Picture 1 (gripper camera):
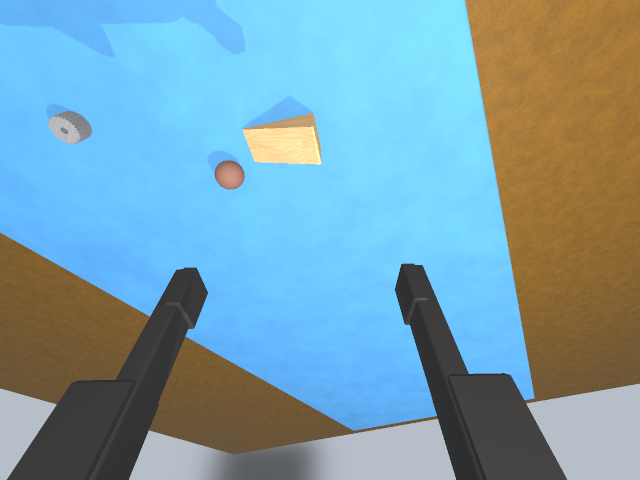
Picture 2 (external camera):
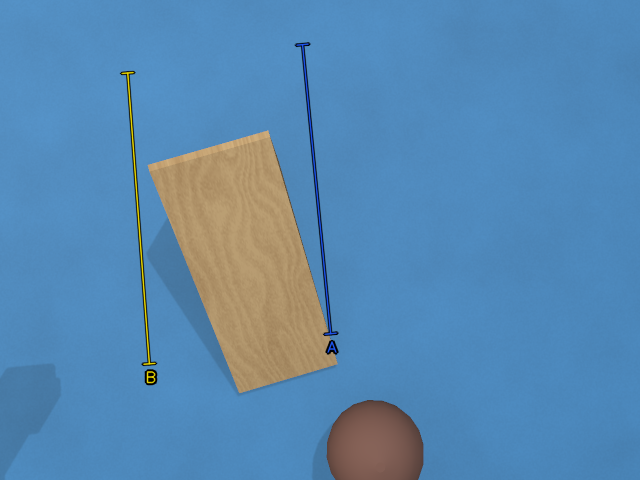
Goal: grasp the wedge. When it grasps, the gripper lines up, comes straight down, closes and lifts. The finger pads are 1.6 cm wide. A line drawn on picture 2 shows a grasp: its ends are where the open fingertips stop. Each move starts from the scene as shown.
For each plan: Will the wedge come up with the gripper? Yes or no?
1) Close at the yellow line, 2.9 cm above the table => No
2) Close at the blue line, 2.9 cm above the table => No
